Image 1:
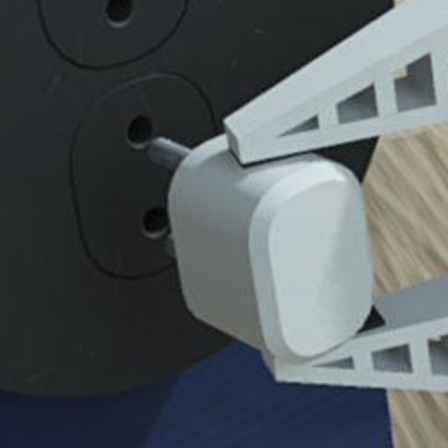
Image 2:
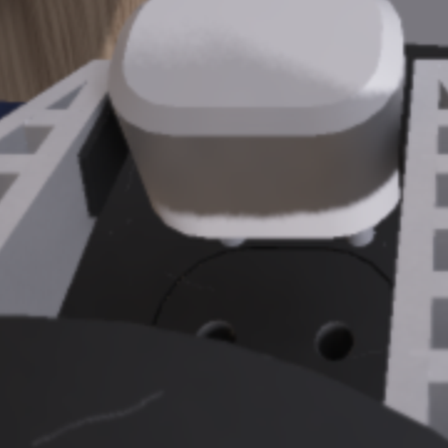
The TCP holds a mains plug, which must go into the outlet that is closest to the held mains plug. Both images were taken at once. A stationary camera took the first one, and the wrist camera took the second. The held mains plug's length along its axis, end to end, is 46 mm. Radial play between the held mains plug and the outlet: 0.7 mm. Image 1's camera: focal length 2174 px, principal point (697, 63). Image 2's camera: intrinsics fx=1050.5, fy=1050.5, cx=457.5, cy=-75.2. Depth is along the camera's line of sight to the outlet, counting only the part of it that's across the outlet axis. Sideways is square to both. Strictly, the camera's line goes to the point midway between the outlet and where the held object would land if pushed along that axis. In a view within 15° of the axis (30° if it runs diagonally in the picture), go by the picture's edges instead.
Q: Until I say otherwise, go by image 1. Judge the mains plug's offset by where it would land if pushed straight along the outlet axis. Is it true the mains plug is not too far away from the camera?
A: Yes
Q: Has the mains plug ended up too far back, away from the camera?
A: No
